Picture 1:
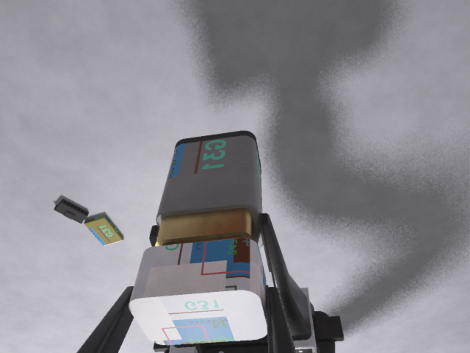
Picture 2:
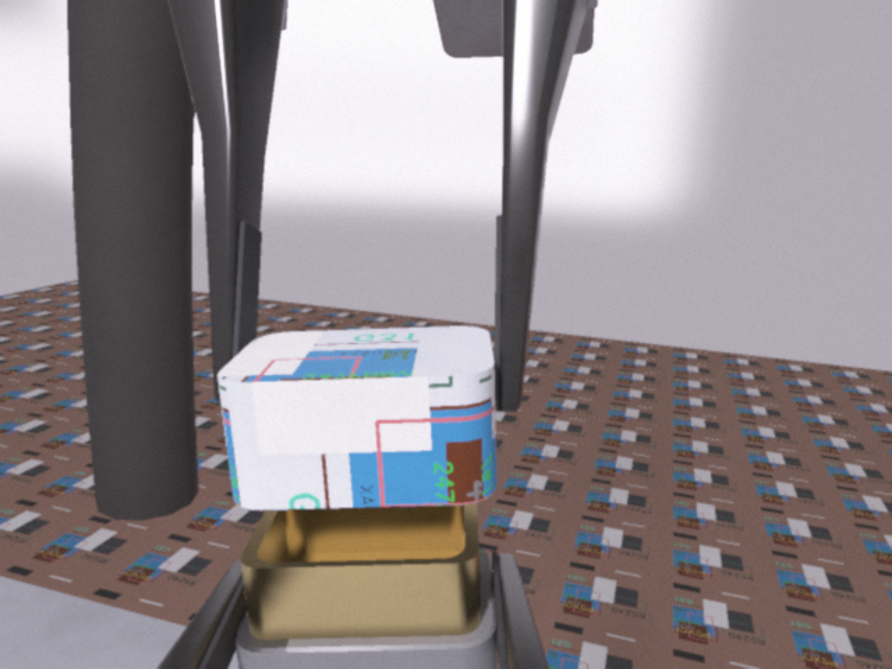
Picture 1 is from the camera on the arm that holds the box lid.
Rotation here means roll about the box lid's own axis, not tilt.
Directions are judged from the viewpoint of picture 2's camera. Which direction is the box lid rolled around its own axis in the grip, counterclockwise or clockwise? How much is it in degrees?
8° counterclockwise
